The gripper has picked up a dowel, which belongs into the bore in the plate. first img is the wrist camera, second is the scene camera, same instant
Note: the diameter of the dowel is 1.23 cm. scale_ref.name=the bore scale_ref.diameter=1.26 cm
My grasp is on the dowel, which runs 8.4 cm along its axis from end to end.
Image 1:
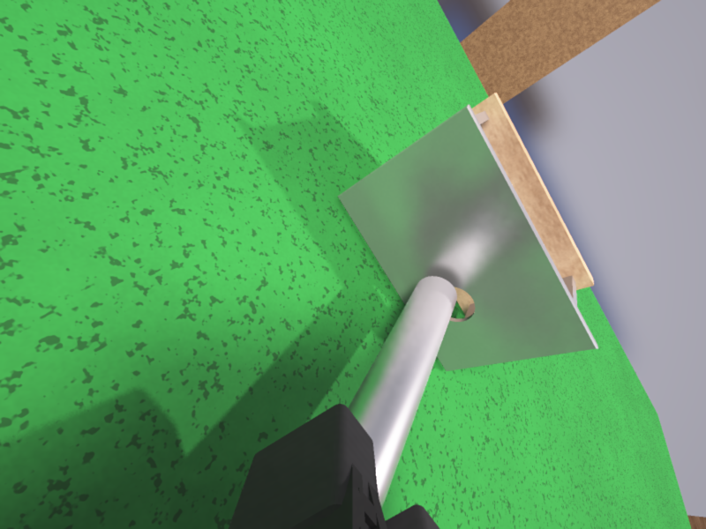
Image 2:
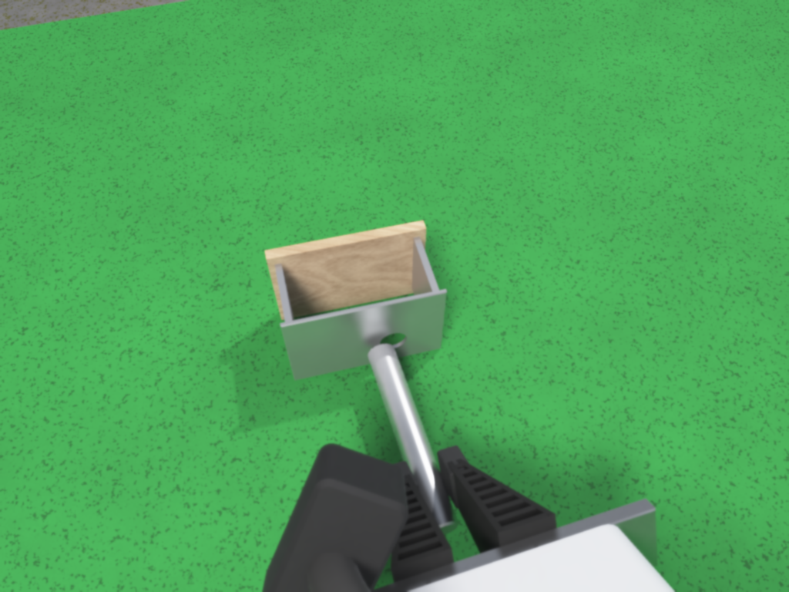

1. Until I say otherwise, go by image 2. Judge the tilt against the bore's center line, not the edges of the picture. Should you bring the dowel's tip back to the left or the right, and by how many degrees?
The right, 3°
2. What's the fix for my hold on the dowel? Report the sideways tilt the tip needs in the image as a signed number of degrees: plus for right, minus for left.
3°
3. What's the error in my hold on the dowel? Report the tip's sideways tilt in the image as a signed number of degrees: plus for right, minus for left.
-3°
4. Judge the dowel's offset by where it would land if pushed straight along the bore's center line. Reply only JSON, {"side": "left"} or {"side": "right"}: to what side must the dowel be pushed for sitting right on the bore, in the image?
{"side": "right"}
